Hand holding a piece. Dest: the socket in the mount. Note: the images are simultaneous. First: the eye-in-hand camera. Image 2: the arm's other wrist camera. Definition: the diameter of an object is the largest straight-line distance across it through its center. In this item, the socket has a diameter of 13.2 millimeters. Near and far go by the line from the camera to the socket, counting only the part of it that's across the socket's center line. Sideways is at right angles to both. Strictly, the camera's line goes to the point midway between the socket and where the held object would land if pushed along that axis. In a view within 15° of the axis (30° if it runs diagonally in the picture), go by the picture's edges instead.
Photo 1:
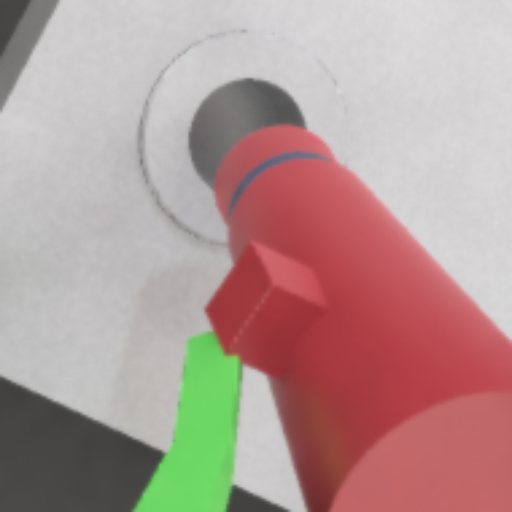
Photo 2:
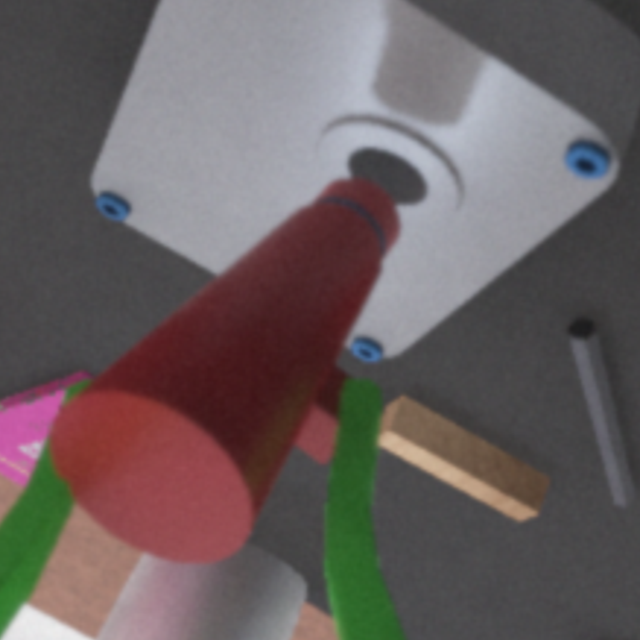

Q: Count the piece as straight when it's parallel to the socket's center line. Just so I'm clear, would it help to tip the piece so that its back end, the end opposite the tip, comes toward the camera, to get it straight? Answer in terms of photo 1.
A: Yes
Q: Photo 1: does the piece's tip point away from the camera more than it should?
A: no
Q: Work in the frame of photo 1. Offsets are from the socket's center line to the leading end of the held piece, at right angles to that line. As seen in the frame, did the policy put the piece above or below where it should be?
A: Below
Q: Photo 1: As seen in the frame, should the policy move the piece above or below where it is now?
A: Above
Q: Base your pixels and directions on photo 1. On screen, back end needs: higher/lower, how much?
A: Higher, 21°
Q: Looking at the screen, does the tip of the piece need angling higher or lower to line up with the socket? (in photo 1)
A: Lower
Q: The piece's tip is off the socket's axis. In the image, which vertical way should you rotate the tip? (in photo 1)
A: Down
